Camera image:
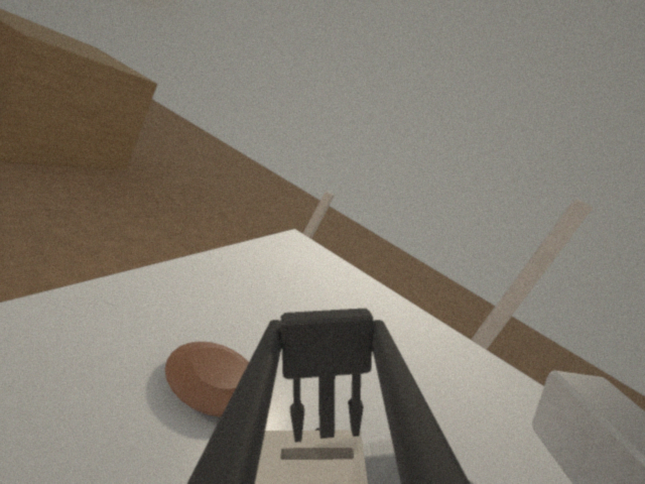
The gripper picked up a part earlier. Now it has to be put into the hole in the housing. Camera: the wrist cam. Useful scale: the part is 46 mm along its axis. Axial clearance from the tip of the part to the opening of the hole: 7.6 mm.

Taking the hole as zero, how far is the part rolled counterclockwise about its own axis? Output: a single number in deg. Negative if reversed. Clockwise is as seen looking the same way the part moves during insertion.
7
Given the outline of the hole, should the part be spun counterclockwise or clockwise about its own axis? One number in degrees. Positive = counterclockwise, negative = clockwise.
-7
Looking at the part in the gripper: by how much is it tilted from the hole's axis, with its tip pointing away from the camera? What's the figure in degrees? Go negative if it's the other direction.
2
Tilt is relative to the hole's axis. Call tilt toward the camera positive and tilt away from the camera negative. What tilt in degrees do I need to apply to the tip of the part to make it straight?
+2°
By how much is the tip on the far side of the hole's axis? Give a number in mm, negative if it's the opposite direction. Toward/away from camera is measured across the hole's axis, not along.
0.3
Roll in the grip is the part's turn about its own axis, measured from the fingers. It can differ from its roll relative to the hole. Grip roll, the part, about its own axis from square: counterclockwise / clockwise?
counterclockwise
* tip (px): x=326, y=434
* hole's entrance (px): x=317, y=453
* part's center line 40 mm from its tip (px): x=326, y=330
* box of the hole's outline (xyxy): [279, 447, 354, 459]
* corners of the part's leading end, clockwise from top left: x=293, y=432, x=357, y=426, x=359, y=436, x=294, y=442
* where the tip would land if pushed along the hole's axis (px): x=326, y=452
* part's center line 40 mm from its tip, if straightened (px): x=325, y=328
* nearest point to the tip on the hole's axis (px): x=316, y=435
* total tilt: 2°
